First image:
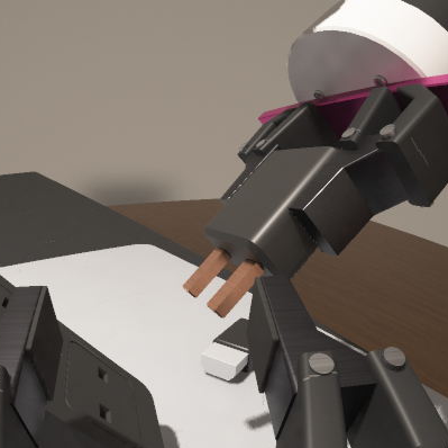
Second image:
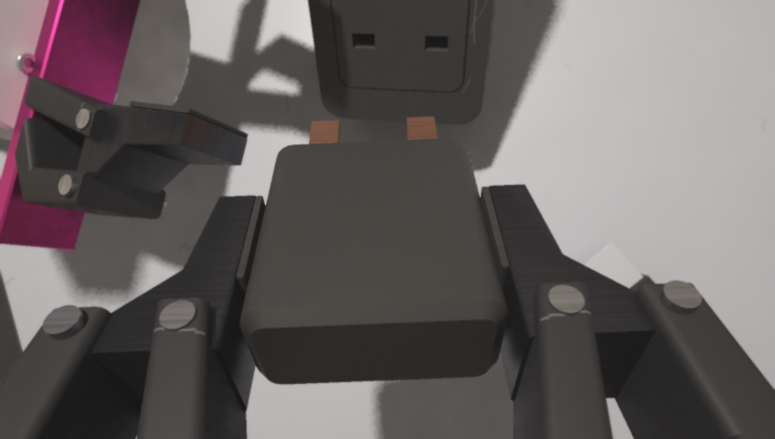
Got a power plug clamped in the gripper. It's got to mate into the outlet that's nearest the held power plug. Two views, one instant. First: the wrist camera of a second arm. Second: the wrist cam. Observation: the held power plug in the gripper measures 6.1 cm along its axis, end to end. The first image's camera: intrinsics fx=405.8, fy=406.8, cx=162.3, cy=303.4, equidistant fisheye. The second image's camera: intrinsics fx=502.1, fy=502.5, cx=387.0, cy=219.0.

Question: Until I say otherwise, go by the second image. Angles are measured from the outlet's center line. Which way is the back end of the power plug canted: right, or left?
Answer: It's canted right.

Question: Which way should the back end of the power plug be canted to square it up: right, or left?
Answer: It should be canted left.

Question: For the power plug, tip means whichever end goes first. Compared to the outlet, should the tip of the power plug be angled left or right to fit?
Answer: Right.

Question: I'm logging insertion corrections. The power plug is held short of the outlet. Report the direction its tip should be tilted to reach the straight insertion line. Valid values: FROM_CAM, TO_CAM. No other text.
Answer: TO_CAM

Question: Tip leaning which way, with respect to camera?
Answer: Away from the camera.

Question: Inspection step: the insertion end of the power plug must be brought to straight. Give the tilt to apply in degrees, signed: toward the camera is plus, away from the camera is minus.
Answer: 3°
